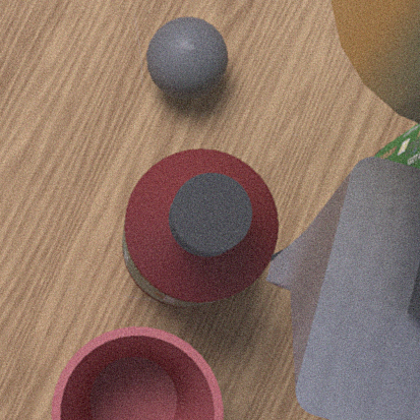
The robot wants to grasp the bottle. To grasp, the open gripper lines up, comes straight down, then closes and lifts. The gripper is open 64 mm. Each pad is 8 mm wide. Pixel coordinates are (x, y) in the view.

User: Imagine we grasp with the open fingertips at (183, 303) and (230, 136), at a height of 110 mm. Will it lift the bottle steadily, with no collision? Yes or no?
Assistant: Yes
